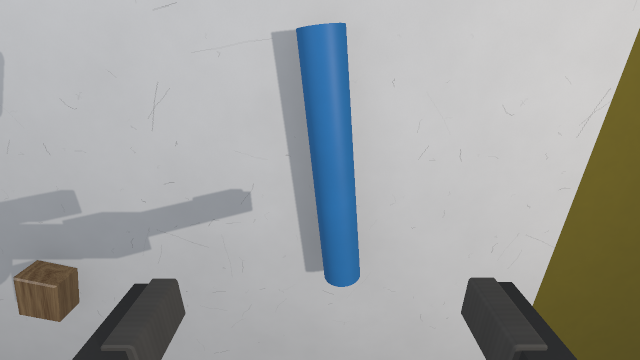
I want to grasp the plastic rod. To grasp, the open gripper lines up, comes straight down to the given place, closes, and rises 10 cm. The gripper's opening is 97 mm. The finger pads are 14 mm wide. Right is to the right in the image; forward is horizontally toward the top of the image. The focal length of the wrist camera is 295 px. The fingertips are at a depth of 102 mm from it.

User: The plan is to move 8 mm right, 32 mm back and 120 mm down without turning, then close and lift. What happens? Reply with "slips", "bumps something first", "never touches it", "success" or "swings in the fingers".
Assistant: success
